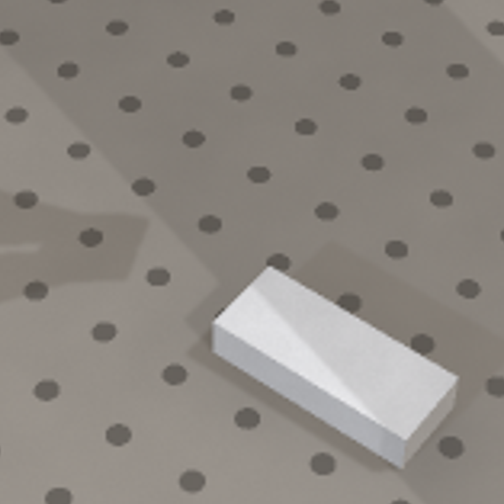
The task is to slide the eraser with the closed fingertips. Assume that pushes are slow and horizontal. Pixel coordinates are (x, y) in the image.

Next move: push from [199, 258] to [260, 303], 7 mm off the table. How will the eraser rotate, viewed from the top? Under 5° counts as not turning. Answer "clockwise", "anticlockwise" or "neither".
neither
